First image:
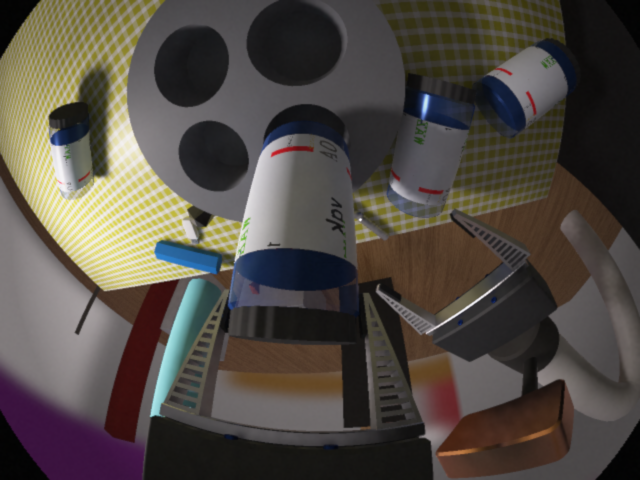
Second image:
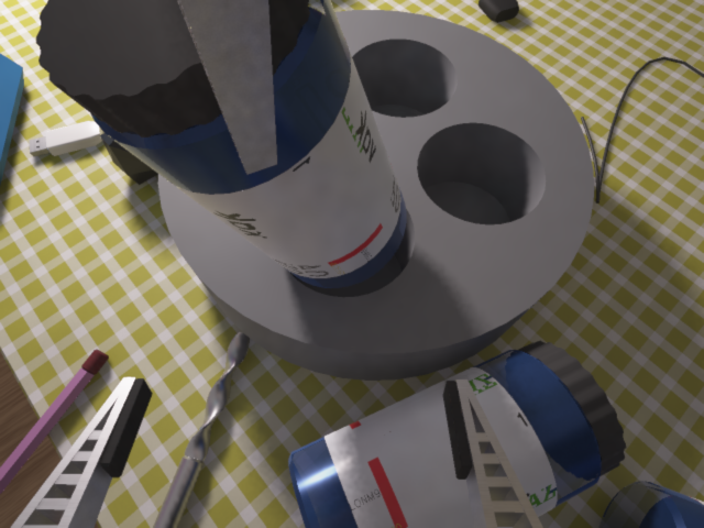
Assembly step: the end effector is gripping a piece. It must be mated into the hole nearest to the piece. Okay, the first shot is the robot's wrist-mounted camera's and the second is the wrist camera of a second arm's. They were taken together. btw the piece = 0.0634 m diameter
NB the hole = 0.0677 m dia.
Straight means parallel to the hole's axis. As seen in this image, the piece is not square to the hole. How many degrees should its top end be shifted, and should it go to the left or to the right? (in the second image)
17 degrees, to the right
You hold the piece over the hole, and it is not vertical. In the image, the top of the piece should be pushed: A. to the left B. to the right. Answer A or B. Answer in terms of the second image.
B
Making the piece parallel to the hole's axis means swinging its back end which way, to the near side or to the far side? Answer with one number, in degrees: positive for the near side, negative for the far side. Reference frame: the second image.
-7
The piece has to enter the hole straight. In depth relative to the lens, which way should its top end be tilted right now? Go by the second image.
Away from the lens
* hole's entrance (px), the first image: (306, 146)
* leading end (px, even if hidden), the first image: (305, 155)
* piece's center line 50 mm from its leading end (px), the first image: (300, 210)
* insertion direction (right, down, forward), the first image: [0.00, -0.68, 0.73]
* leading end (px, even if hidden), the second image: (339, 223)
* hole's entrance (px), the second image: (345, 233)
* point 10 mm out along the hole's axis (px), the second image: (345, 222)
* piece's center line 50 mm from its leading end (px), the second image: (297, 167)
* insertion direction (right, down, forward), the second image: [-0.01, 0.45, 0.89]
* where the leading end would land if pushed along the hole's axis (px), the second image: (340, 235)
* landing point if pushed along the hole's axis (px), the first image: (306, 150)
